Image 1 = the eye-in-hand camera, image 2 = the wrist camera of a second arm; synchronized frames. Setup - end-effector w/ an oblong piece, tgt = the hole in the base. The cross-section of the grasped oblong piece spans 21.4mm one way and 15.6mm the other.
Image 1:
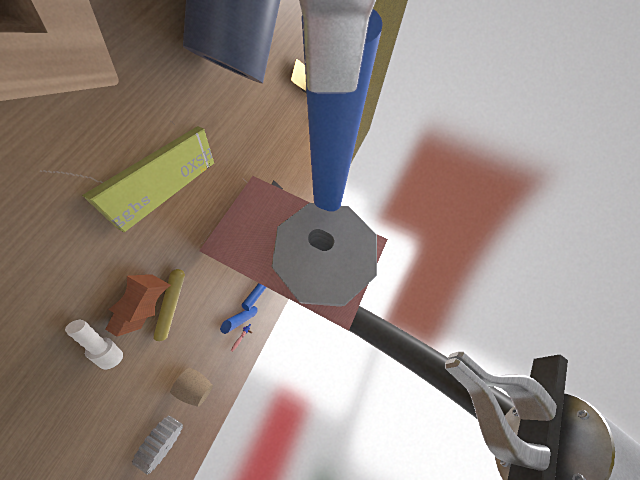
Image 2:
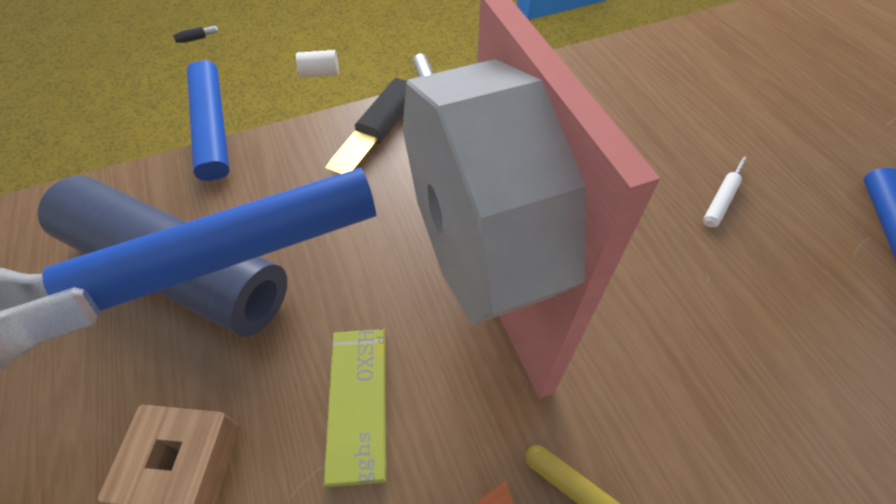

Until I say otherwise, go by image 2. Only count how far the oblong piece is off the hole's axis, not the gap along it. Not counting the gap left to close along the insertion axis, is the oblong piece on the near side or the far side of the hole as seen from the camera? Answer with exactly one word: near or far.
far

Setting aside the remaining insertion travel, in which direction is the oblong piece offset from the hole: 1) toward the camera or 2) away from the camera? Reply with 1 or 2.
2

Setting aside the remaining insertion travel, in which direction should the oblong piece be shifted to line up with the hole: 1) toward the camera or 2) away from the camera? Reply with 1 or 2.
1

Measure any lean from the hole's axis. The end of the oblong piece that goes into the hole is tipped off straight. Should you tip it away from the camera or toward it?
toward

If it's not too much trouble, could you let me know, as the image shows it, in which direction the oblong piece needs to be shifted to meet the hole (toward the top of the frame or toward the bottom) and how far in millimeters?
Toward the bottom of the frame, 13.4 mm

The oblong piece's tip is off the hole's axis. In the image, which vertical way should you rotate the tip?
Down
